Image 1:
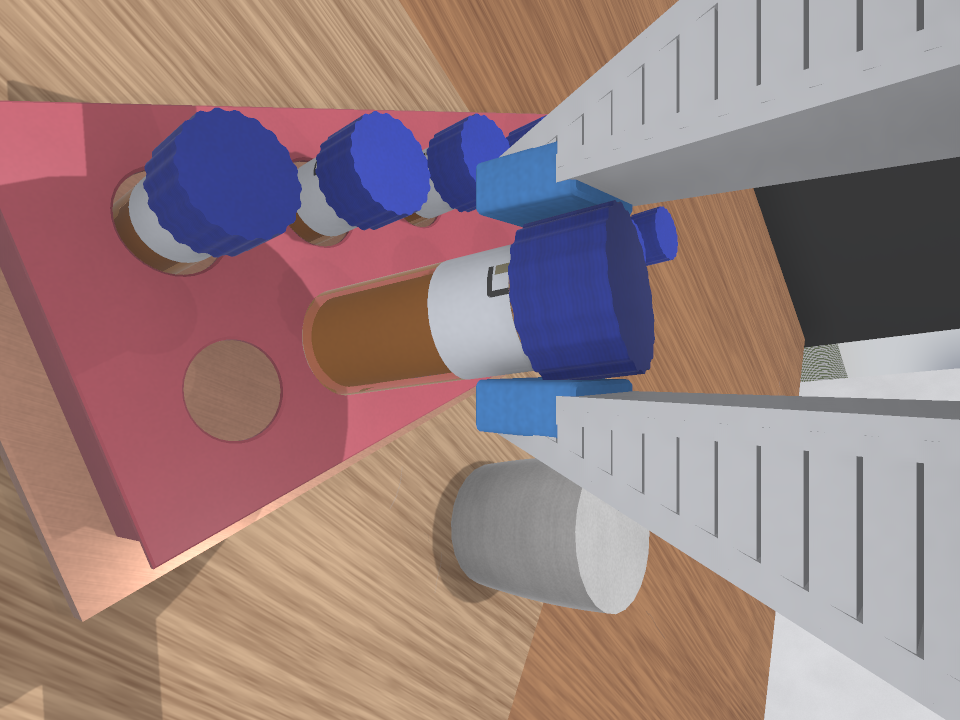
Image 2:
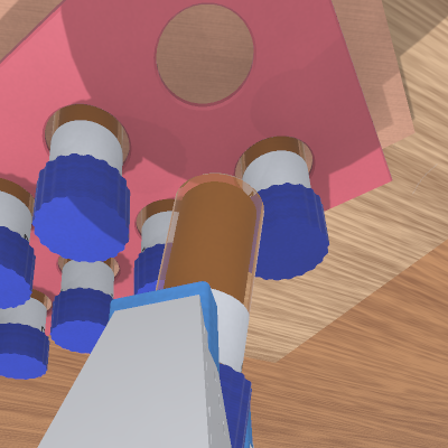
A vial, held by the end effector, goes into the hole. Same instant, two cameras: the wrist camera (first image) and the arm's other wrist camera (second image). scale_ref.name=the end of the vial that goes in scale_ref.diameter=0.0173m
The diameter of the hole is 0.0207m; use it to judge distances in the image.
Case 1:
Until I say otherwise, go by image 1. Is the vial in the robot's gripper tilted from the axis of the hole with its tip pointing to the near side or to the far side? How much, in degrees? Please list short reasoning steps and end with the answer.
Tip at (337, 343)
30 mm back along its center line: (500, 312)
If it were straight, that would be at (474, 311)
The difference has a component of 28.4 px to the far side
At about 4.64 px/mm, that's 28.4 / 4.64 = 6.1 mm
Its back end leans asin(6.1 / 30) = 12° that way, so its tip points to the near side
Final answer: Near side, 12°
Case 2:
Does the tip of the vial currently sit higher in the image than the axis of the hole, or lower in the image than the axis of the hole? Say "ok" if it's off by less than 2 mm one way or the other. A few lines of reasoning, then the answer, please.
Tip at (337, 343), hole at (237, 389)
Gap along the axis ≈ 34.8 mm
Pushed straight in, it lands at (235, 367)
Its miss has a component of 22.1 px toward the top of the picture
Scale that way ≈ 4.95 px/mm
Offset = 22.1 / 4.95 = 4.5 mm
Final answer: Higher
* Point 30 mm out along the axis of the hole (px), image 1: (323, 373)
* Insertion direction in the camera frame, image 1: [-0.75, 0.12, 0.65]
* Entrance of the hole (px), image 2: (205, 62)
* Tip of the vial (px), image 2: (219, 204)
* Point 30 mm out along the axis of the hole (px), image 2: (212, 167)
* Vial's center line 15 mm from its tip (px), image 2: (207, 270)
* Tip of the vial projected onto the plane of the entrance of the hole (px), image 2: (211, 82)
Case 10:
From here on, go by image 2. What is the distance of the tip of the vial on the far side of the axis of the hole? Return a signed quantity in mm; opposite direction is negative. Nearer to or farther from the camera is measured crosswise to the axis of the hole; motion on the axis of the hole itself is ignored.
4.4
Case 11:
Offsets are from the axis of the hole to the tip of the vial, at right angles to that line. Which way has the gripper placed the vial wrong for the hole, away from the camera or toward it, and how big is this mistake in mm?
Away from the camera, 4.4 mm.
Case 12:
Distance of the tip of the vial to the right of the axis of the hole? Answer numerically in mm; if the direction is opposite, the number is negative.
1.0
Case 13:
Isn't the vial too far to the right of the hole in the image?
Yes
